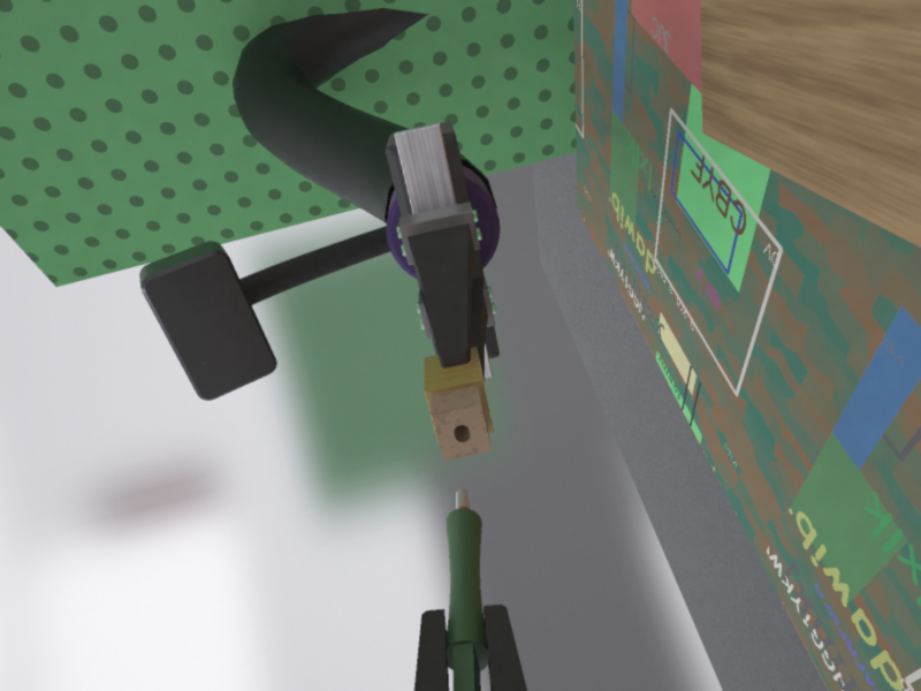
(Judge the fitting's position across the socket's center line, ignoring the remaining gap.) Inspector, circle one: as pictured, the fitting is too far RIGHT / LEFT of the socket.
Left

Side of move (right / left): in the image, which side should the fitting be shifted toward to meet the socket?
Right

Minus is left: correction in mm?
1 mm

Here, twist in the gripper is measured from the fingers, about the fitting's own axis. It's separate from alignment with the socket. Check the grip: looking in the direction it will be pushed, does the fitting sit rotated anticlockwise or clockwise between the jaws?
It sits rotated anticlockwise between the jaws.

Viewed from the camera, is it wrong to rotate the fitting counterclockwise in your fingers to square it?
Yes

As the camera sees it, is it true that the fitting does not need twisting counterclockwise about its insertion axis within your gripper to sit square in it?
Yes

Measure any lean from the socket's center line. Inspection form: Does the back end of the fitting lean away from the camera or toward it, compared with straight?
The back end leans 3° away from the camera.

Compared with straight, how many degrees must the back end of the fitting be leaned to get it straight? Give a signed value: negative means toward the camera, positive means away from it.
-3°

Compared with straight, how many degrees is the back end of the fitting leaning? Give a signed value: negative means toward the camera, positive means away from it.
+3°

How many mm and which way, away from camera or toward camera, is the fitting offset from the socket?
10 mm away from the camera.

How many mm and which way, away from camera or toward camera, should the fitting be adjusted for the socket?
10 mm toward the camera.

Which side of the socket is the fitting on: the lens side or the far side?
the far side

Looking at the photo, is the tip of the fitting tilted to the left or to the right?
To the right.
